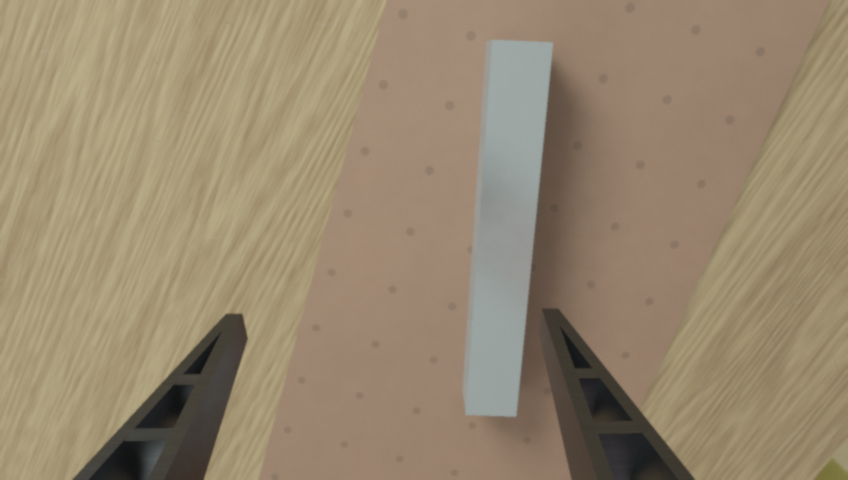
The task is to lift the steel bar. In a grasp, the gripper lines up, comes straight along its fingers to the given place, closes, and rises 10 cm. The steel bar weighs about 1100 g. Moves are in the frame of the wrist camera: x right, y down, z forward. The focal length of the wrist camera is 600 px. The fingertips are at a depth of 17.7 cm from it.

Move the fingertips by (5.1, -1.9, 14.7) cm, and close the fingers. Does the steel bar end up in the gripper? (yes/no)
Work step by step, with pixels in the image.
Open fingertips: (420, 251) and (581, 248)
Their height above the table: 0.4 cm
Way in: clear.
The fingers overlap it by 2.4 cm from their tips.
Width at the pads: 2.8 cm
Once gripped, the pads press on it head-on.
Weight: about 1100 g
Center of mass: (502, 238)
The pads can hold that.
Answer: yes
